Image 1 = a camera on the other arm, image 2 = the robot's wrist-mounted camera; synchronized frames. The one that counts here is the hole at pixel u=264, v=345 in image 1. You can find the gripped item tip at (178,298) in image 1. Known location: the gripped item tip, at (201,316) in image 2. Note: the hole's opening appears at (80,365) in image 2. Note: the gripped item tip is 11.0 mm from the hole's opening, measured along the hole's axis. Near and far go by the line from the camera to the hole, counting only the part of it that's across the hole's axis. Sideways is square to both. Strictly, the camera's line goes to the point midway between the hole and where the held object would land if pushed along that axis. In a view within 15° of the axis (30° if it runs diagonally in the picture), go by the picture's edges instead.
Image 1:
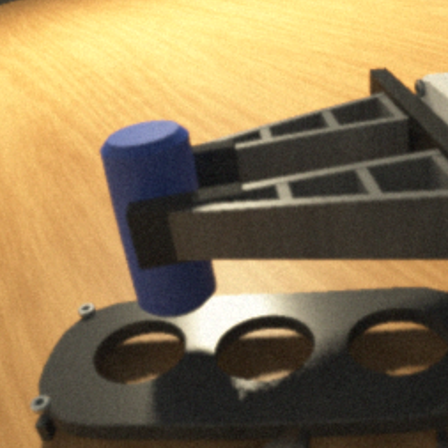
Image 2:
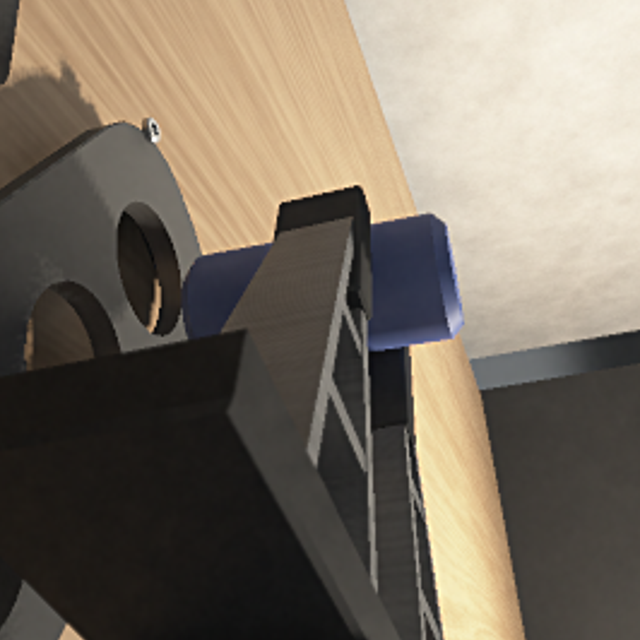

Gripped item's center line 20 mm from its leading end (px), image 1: (161,225)
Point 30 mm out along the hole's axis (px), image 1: (244,238)
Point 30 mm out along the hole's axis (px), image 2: (276,327)
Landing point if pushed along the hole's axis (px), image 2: (141,328)
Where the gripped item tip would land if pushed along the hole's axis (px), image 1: (188,334)
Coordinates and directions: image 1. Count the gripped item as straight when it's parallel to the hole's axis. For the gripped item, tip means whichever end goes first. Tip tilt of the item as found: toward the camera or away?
As found, the tip is tilted 2° toward the camera.
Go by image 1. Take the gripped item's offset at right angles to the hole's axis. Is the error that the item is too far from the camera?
Yes
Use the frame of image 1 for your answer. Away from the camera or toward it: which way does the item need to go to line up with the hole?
toward
